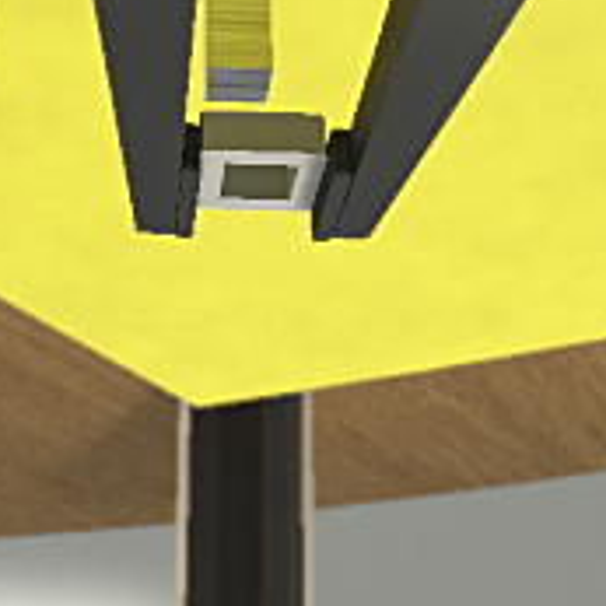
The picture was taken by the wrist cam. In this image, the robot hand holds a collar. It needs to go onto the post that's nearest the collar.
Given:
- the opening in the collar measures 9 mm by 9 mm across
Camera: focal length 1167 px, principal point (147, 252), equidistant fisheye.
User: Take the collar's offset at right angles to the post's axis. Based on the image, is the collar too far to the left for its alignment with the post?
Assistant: No
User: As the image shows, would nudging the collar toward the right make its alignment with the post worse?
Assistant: Yes
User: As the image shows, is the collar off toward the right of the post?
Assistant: Yes
